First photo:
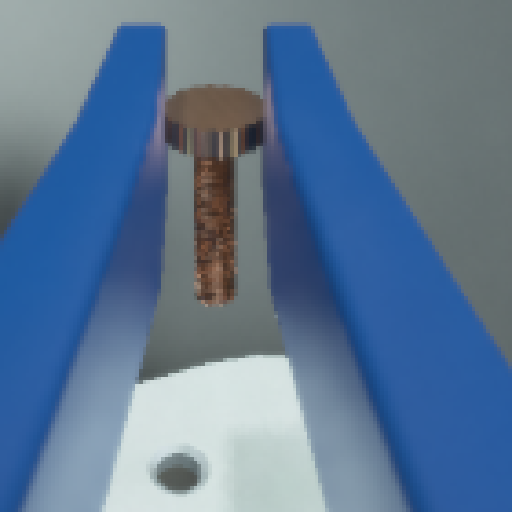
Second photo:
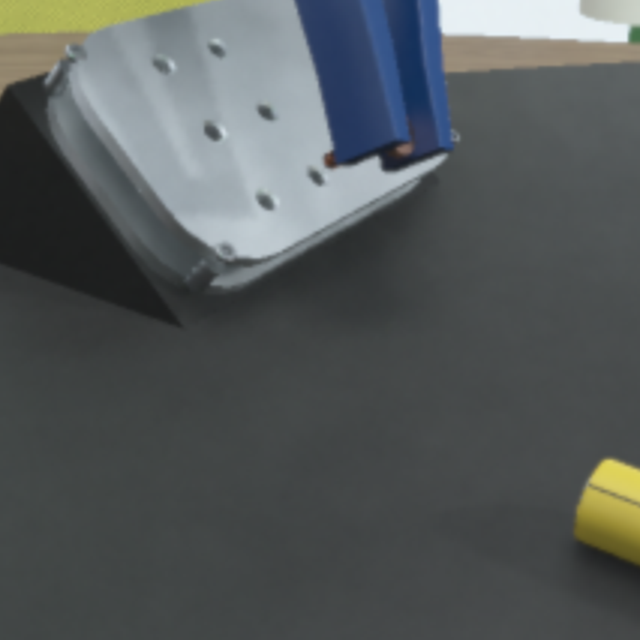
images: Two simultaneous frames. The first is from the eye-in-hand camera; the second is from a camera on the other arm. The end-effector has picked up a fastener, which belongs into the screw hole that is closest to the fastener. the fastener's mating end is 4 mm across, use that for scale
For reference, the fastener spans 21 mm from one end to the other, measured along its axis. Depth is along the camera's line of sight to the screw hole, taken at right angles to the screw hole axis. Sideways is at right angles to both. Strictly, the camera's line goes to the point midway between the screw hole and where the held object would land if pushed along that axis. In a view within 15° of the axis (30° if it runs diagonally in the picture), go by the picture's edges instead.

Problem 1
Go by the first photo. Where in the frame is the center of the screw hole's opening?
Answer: [179, 469]

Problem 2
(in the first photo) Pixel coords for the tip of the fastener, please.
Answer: [215, 295]

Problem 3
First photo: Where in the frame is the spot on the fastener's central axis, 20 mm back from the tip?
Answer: [215, 113]

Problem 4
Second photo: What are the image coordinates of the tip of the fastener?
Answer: [329, 161]

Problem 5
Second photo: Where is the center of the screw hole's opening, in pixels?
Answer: [267, 199]

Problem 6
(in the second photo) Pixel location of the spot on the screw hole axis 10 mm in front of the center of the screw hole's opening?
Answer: [291, 175]

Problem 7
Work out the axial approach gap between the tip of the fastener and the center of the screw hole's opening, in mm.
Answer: 24.0 mm

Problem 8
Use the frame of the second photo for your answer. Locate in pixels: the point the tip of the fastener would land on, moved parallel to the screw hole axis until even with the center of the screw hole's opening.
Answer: [268, 221]

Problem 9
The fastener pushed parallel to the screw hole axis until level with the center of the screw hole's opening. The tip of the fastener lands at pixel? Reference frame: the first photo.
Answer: [201, 423]

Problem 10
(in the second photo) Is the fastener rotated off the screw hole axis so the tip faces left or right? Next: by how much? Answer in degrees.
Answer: Unclear from this view: probably between 22 deg left and 27 deg right. I'd look again from closer, or from another side.

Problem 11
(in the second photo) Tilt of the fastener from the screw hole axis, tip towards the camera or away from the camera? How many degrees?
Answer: Can't tell exactly from this view: probably between 34 deg towards and 14 deg away. I'd look again from closer, or from another side.

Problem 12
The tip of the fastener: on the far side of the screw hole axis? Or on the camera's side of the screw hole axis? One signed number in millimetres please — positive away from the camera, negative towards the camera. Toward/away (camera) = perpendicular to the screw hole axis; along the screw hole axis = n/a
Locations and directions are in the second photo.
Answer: -5.4

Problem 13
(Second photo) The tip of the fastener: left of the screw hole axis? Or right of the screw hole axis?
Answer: Right
